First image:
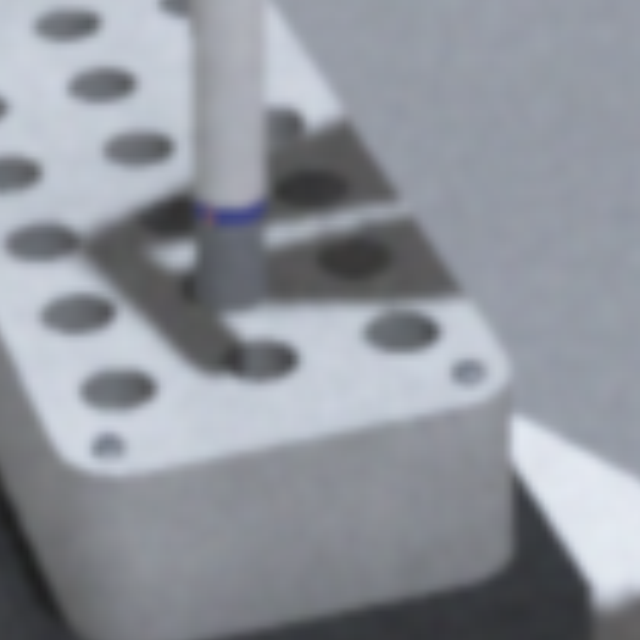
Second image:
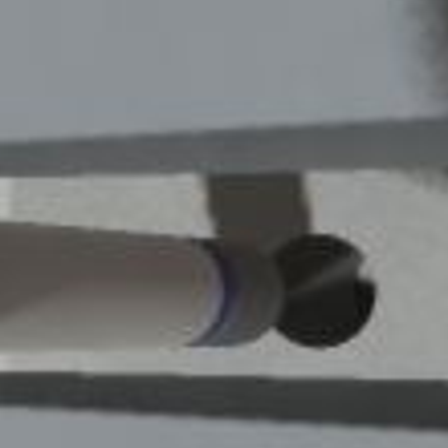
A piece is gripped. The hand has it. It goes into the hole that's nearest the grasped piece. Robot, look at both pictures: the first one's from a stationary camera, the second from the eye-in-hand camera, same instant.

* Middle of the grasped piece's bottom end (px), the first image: [231, 300]
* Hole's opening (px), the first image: [260, 360]
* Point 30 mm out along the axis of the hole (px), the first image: [249, 140]
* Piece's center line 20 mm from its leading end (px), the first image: [229, 150]
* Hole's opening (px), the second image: [317, 291]
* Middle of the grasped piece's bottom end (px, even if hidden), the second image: [235, 293]
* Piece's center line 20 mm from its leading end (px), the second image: [139, 290]
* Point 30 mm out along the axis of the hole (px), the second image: [166, 293]
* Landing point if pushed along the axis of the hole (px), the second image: [278, 292]
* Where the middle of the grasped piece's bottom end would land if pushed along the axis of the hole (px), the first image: [235, 366]
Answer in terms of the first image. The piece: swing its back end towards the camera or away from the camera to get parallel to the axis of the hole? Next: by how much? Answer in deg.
1.5° towards
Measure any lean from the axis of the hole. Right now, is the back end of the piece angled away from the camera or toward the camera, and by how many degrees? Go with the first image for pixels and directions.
Away from the camera, 1.5 degrees
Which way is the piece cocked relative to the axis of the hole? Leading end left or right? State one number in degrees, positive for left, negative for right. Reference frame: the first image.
1.9
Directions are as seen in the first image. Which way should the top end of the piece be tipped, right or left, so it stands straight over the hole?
It should be tipped left.
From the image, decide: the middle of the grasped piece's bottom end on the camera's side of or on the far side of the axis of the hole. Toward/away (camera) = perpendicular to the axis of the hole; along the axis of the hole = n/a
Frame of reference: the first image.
Camera's side
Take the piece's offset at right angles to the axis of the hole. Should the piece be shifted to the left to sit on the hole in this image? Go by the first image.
No
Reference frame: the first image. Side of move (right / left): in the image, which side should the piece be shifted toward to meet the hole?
Right
